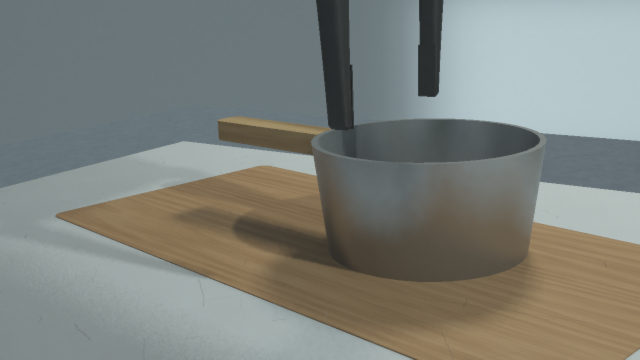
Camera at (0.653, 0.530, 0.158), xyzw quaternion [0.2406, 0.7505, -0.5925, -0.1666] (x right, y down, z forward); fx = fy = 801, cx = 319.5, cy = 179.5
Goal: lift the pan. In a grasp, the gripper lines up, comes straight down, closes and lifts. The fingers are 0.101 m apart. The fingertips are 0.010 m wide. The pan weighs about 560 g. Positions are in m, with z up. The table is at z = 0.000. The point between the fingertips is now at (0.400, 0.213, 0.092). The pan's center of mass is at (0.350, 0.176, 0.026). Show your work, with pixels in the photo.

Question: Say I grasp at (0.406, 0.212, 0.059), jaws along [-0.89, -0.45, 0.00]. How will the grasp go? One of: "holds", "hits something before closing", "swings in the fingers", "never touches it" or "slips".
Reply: Open fingertips: (334, 198) and (418, 154)
Their height above the table: 0.059 m
Way in: clear.
The fingers overlap it by 0.007 m from their tips.
Width at the pads: 0.005 m
Once gripped, the pads press on it about 5° from head-on.
Weight: about 560 g
Center of mass: (417, 202), 0.067 m horizontally from the middle of where it's gripped
That's more twist than the pads can resist.
Answer: swings in the fingers
